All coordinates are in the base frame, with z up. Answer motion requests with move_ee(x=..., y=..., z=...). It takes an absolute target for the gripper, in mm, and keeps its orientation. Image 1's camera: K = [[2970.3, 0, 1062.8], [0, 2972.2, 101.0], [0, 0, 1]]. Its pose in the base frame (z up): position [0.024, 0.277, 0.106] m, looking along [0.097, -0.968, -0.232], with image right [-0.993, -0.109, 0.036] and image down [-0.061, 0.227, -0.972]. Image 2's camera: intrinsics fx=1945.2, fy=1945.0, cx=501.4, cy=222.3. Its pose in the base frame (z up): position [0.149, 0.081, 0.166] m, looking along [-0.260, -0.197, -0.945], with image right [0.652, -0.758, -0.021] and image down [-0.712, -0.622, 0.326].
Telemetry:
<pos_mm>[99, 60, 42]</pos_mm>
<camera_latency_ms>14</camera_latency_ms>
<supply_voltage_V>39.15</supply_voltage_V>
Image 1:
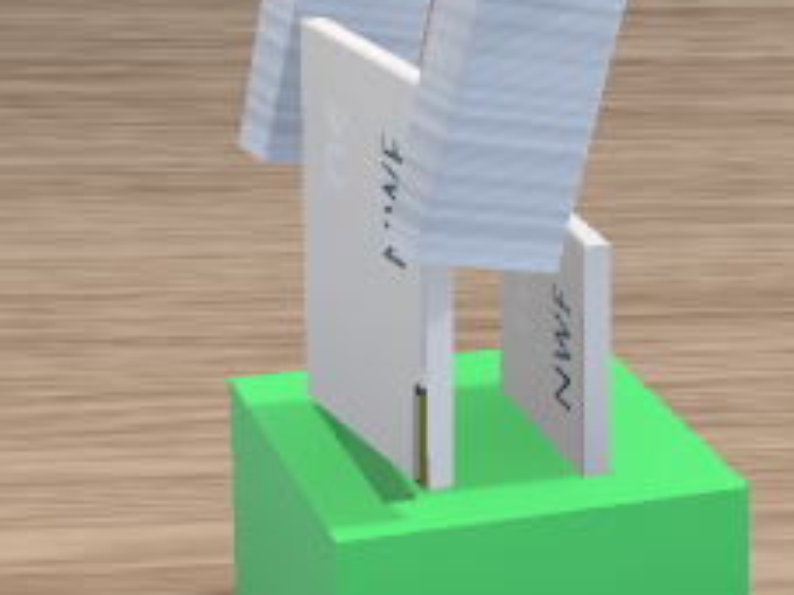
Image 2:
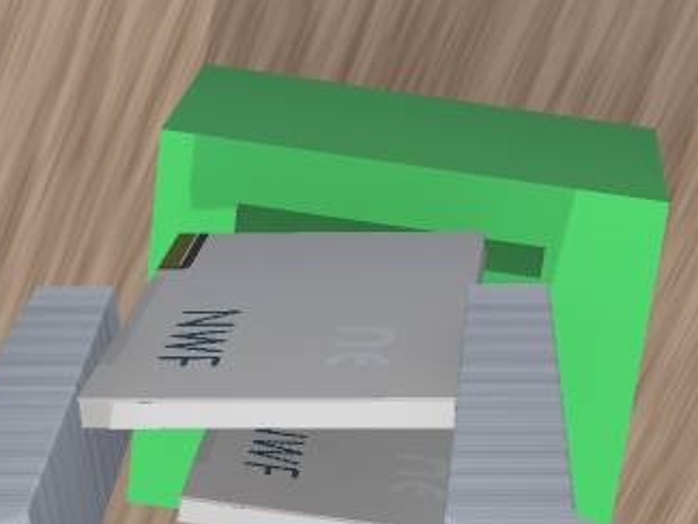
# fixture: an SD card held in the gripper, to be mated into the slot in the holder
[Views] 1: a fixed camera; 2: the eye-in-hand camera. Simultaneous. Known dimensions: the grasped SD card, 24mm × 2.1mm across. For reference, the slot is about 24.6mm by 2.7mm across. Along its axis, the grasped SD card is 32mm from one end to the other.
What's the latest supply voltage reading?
39.15 V
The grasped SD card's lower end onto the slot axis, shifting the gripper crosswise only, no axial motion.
move_ee(x=101, y=56, z=42)
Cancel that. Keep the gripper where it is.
move_ee(x=99, y=60, z=42)
